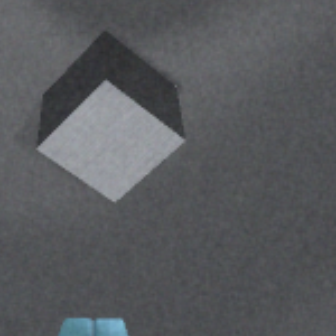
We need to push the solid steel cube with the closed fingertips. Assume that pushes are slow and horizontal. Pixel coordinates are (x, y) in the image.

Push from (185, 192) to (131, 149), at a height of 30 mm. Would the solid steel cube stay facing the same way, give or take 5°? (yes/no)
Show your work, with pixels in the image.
In the image, it goes mostly left.
The center of mass is at (109, 116). Projected to the push's height, it's at (110, 131).
The push's line passes through the center of mass.
Pushing left, through the center of mass, slides it with almost no turn.
Answer: yes
